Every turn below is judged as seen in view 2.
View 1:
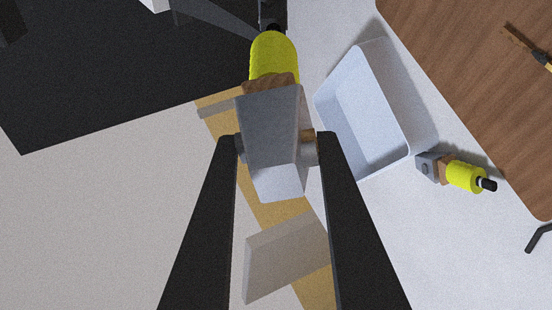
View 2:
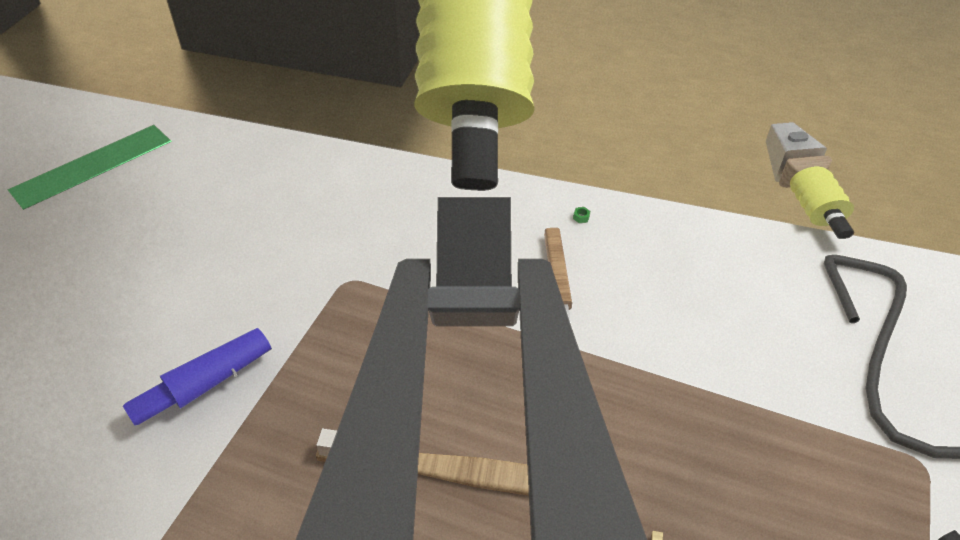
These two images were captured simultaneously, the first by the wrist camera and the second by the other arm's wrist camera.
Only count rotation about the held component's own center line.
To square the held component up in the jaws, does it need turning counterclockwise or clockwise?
Counterclockwise
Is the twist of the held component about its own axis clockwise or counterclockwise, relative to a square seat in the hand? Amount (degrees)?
11° clockwise
